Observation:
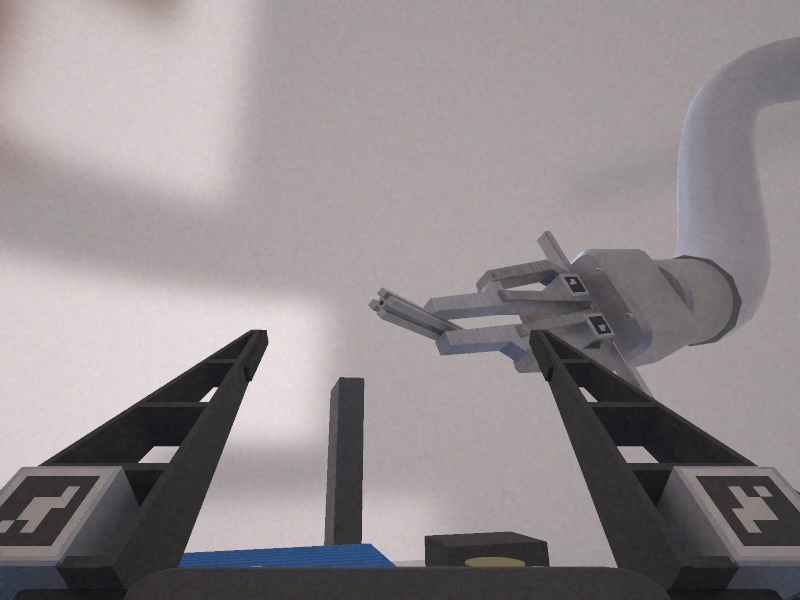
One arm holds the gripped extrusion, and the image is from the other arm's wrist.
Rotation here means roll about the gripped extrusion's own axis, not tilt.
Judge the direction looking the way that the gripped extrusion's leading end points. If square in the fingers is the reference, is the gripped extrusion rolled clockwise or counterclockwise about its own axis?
clockwise

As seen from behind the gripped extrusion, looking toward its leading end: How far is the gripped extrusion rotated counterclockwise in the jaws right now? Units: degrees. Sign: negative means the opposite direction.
-22

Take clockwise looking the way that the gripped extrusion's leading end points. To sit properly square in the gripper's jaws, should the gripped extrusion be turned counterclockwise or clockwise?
counterclockwise

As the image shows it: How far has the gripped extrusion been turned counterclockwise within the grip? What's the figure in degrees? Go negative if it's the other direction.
22

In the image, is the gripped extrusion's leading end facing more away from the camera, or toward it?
toward
